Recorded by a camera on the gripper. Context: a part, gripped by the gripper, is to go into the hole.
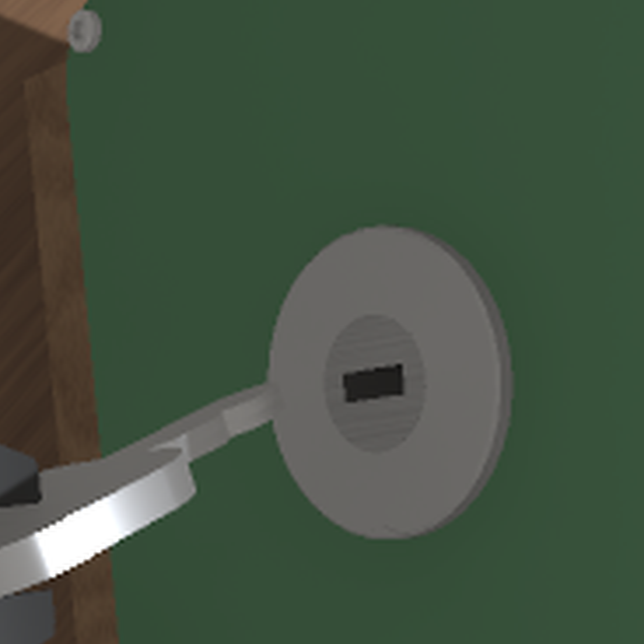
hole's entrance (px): (373, 383)
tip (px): (272, 395)
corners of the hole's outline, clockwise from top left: (342, 373), (402, 363), (405, 394), (345, 403)
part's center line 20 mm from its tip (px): (136, 466)
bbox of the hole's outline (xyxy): [342, 363, 405, 403]
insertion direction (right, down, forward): [0.81, -0.05, 0.59]
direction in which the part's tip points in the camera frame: [0.70, -0.34, 0.63]
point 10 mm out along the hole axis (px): (300, 386)
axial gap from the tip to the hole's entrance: 9.7 mm
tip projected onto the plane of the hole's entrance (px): (342, 392)

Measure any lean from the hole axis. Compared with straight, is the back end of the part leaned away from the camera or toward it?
Toward the camera

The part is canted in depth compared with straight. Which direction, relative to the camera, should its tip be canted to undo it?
Toward the camera

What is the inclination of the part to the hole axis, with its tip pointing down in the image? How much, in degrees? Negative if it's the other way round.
-17

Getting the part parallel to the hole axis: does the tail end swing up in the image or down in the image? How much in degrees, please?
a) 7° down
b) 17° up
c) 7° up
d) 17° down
b

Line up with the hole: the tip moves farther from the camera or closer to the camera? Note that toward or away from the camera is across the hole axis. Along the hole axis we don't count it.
closer
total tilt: 18°
